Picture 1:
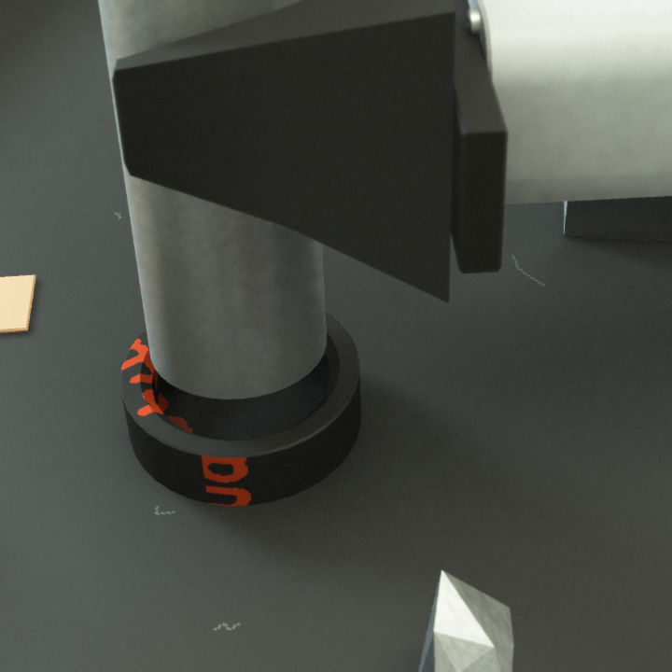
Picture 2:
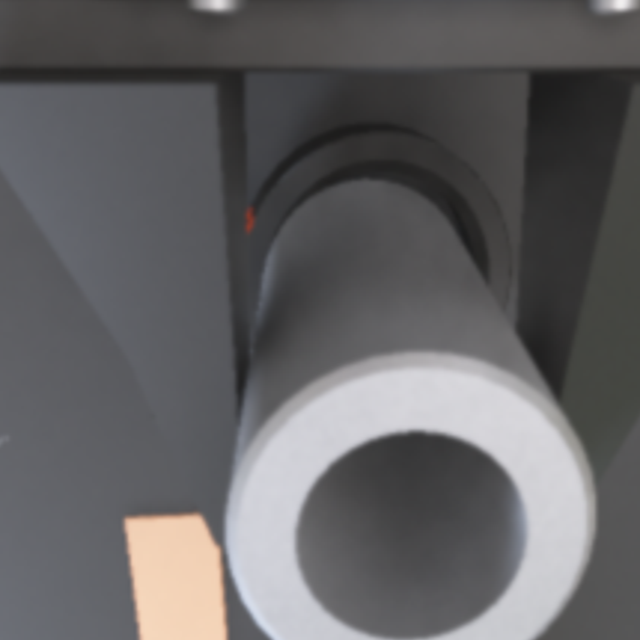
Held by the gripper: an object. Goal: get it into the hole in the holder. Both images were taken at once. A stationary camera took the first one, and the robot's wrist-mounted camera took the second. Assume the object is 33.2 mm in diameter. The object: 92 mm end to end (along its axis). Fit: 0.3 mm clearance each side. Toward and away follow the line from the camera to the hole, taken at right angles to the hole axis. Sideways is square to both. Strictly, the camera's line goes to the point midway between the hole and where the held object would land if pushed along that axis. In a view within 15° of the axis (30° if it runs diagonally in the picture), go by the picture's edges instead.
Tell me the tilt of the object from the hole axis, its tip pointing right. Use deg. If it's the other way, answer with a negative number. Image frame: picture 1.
-1

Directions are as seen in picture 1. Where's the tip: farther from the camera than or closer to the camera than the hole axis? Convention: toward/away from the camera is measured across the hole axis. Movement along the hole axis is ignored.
Farther

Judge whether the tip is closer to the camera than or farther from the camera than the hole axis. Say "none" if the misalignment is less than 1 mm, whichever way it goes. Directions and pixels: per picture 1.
Farther

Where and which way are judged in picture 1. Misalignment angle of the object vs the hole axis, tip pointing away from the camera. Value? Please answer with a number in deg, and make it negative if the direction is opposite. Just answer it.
-5

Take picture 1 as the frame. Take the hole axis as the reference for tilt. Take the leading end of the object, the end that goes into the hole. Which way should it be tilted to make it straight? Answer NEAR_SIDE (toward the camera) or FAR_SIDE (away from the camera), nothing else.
FAR_SIDE

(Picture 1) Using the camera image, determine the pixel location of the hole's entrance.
(240, 368)

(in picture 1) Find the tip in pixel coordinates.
(238, 342)

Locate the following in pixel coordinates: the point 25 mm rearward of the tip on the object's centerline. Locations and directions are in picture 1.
(227, 230)

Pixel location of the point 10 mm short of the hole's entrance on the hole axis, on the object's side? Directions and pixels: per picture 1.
(235, 328)

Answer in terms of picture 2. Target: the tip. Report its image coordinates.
(365, 292)

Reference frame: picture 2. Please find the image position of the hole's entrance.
(377, 285)

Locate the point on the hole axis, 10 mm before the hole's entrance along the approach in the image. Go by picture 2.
(386, 300)

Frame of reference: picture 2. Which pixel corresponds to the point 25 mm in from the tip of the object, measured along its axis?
(373, 335)

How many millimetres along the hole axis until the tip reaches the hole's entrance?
4.2 mm

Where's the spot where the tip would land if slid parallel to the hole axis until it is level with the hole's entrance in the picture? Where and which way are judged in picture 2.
(361, 286)

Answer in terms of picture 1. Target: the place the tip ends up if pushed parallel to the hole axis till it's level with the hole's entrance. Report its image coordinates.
(240, 358)

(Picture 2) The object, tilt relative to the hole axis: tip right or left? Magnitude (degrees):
4° right

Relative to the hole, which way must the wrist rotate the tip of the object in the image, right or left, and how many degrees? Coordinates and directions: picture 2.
Left, 4 degrees
